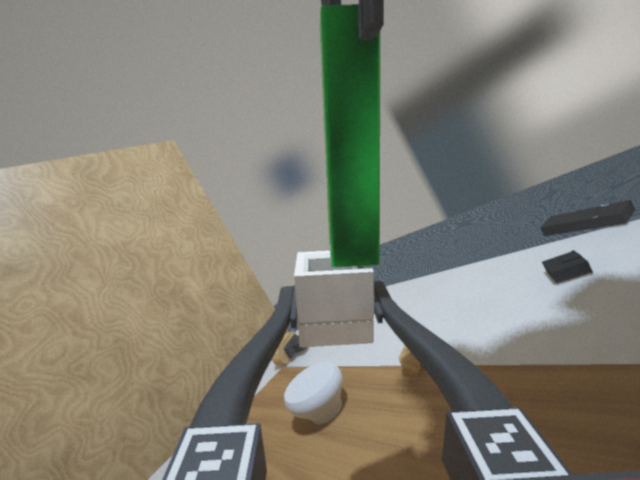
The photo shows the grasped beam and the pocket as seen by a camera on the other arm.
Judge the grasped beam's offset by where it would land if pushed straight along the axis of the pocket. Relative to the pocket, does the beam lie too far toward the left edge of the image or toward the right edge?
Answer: It lies too far toward the right edge.

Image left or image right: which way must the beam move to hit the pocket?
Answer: Image left

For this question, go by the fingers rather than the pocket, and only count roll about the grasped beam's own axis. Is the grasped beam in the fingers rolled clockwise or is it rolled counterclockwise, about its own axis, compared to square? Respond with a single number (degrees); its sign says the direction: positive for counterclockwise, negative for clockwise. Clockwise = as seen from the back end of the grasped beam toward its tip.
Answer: -20
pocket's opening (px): x=331, y=261
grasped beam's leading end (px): x=353, y=258
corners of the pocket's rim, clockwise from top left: x=307, y=255, x=352, y=252, x=359, y=267, x=307, y=270
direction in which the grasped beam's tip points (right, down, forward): [0.05, 0.96, 0.28]
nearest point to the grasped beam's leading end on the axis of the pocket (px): x=331, y=257
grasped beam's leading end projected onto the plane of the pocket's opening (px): x=353, y=261
